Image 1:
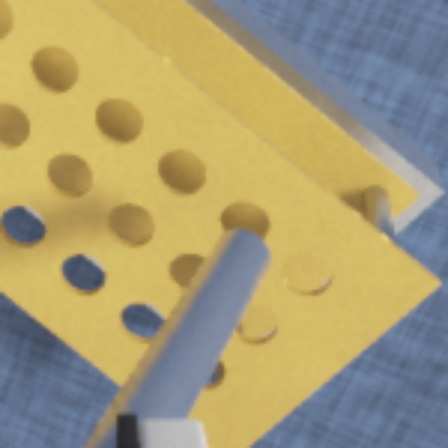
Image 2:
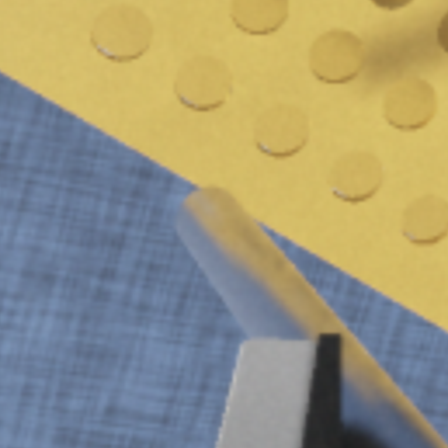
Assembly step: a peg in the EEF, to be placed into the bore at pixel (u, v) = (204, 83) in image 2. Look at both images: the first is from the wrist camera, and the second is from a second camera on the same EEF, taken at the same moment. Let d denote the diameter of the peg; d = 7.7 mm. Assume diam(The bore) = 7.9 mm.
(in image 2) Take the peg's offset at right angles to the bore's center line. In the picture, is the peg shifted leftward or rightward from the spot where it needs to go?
It's shifted leftward.

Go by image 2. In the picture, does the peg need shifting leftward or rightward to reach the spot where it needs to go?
It needs shifting rightward.

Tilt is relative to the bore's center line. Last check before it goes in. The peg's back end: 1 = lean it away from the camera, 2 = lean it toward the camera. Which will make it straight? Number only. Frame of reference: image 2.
1

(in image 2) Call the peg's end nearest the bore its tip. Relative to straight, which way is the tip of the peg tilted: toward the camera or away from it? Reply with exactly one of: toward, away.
away

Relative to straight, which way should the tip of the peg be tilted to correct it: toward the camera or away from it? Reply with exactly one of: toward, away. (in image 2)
toward

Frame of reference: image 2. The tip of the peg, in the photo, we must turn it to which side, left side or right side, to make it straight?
right

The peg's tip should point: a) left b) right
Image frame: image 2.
b

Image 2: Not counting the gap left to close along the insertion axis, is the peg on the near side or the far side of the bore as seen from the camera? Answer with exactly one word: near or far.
far
